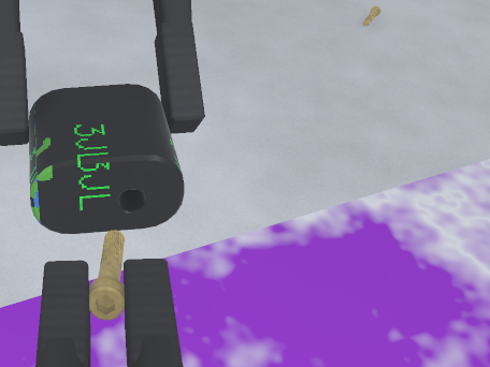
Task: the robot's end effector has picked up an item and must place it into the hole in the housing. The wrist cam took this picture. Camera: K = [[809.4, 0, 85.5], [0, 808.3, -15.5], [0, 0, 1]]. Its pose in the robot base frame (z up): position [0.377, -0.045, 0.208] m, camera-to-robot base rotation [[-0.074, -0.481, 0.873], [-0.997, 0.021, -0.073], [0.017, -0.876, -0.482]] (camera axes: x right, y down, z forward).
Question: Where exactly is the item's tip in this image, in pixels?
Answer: [114, 238]

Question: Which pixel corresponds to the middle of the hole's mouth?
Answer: [132, 201]

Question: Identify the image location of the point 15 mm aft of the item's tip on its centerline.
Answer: [106, 297]

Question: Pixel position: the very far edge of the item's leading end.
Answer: [115, 248]

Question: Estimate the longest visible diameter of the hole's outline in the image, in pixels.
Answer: 28 px

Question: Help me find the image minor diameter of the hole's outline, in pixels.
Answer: 22 px

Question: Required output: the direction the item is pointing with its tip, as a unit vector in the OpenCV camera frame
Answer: [0.10, -0.19, 0.98]

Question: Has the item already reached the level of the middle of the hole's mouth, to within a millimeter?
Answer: no

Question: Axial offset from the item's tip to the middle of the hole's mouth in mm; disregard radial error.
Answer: 7.9 mm

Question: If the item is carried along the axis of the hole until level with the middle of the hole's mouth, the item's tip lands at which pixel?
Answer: [109, 202]

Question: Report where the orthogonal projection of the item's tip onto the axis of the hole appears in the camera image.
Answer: [139, 237]

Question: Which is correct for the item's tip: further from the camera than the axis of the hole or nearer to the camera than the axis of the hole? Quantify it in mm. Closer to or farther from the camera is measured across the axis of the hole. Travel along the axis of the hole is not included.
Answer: nearer, 0.6 mm

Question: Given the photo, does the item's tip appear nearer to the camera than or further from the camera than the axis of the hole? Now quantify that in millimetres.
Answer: nearer, 0.6 mm

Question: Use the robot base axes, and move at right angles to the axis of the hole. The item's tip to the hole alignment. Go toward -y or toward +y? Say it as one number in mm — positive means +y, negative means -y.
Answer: -3.6

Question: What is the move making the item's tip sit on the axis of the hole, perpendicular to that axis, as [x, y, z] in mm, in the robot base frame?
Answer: [0.0, -3.6, 0.0]

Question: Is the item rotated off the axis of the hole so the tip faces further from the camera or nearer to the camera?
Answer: further

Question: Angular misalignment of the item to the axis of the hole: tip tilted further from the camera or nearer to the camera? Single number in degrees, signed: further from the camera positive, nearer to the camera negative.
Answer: 16

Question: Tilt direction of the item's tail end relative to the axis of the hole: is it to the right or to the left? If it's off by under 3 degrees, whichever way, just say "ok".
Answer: left

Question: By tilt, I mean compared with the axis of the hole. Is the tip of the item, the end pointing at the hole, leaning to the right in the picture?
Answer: Yes

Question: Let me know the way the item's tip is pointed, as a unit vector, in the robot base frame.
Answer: [0.94, -0.17, -0.31]
